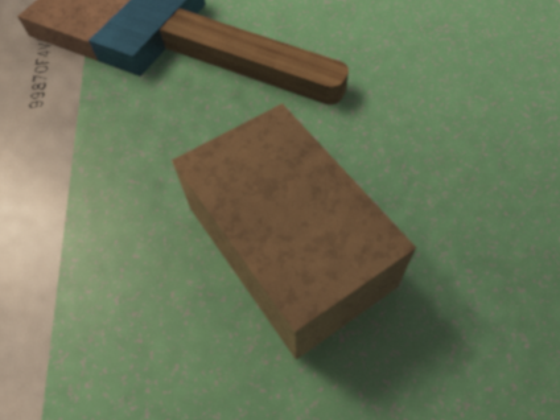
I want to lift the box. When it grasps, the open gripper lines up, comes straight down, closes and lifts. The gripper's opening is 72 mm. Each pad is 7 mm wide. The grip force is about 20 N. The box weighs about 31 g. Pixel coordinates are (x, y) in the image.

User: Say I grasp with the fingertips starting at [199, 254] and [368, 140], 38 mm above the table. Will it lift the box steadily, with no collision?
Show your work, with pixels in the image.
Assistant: Way in: clear.
Between the pads: nothing. They close 4 mm short of it.
Answer: No
